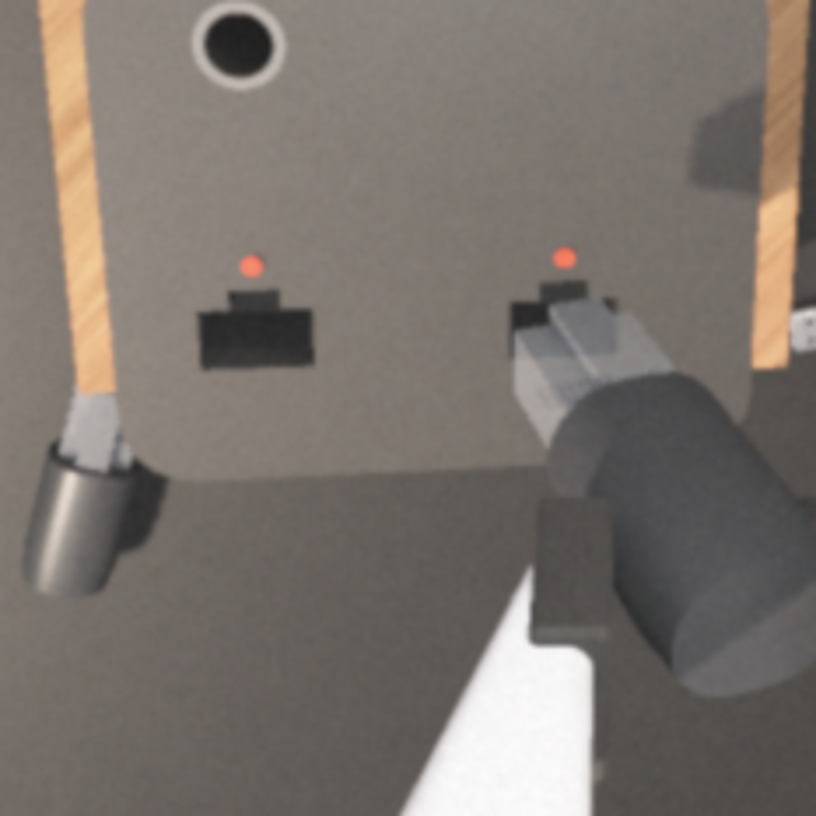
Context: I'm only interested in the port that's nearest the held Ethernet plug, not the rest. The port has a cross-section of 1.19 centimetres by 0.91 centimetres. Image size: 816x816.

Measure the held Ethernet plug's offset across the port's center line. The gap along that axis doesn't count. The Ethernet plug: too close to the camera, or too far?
Too close
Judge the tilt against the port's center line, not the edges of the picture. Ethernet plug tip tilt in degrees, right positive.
-14.0
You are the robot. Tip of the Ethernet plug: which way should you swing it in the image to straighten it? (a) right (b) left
a
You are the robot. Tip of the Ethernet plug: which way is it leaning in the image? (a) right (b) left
b
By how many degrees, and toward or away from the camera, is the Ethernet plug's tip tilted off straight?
9.3 degrees, toward the camera.
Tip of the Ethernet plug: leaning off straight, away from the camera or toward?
Toward
